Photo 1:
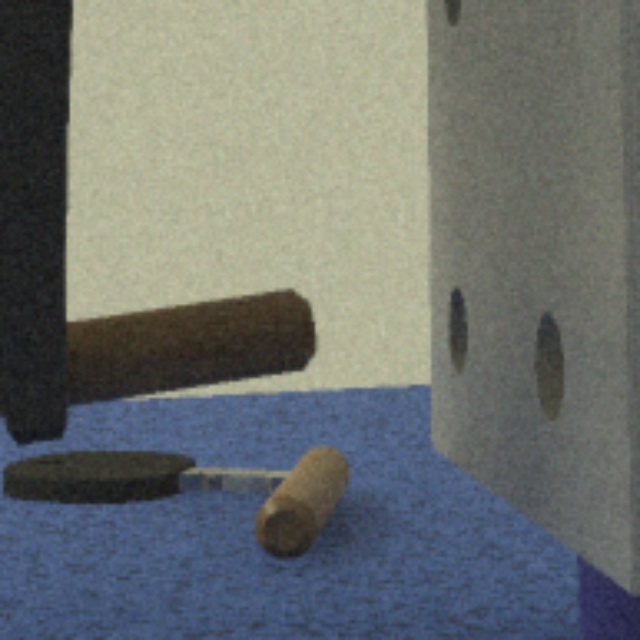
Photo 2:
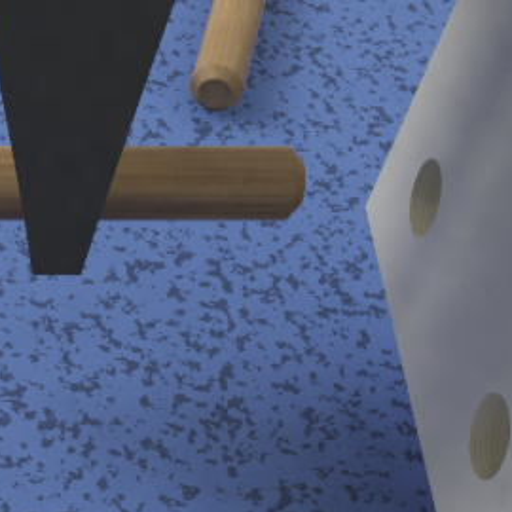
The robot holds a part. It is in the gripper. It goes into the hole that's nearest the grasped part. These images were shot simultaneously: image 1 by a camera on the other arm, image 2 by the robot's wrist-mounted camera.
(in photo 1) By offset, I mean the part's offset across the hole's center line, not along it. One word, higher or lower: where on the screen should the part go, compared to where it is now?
lower
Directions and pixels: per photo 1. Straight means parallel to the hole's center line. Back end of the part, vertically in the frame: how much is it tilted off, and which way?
7.4°, down
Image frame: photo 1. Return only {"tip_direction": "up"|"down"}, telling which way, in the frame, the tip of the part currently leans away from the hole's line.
{"tip_direction": "up"}
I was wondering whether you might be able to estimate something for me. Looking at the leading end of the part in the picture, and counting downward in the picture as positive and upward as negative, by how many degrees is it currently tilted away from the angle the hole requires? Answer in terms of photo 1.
-7.4°
